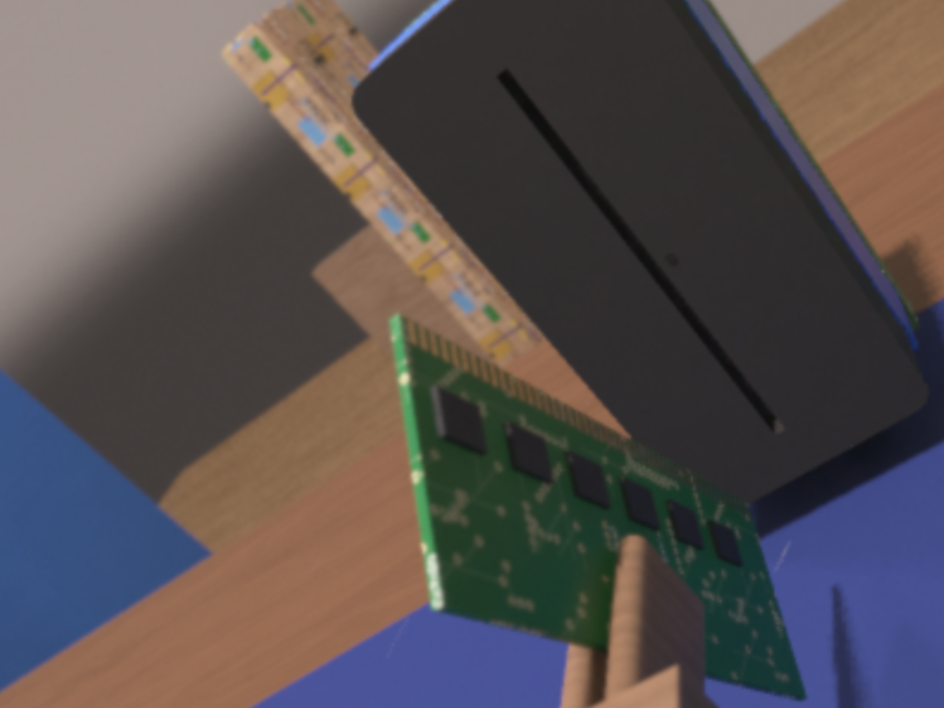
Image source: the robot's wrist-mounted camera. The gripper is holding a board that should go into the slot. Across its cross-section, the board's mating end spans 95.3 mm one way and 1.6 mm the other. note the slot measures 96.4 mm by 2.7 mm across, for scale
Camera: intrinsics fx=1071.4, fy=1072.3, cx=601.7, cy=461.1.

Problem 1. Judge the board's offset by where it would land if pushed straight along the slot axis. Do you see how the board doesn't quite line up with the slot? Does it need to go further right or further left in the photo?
It needs to go further right.
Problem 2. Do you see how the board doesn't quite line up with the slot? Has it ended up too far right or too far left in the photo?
It's ended up too far left.
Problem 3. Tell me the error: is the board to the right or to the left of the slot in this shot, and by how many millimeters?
To the left, 5.8 millimeters
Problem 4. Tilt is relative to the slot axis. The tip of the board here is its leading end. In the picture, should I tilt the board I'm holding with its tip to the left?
No
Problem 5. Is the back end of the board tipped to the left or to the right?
right
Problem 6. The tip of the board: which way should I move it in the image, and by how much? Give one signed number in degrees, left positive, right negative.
-16.9°
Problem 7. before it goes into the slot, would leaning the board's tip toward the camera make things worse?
yes
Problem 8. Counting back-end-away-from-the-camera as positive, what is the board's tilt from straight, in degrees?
28.1 degrees
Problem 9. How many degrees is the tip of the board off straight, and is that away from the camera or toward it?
28.1°, toward the camera
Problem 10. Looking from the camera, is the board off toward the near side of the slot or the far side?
Far side
